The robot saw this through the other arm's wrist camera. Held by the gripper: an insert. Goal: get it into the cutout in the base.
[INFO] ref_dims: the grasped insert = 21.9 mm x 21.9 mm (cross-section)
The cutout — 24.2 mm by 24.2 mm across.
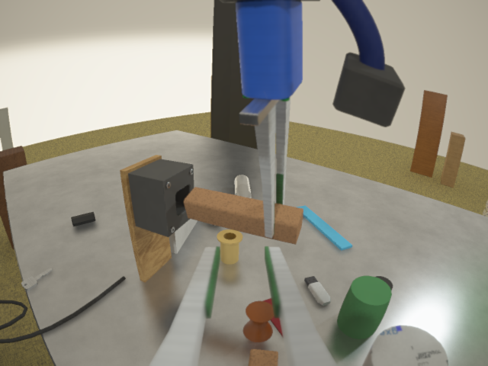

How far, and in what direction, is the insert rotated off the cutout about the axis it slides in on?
16 degrees counterclockwise

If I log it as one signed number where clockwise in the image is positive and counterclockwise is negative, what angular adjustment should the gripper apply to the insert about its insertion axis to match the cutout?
16°

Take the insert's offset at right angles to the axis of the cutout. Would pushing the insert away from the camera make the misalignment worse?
No

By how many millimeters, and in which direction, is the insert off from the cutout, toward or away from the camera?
5.6 mm toward the camera

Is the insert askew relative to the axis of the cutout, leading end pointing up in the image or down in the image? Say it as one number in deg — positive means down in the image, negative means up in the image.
0
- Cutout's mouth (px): [183, 200]
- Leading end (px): [192, 202]
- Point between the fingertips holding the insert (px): [275, 223]
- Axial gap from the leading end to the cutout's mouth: 12.3 mm
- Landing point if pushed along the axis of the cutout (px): [180, 199]
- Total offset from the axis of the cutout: 5.6 mm
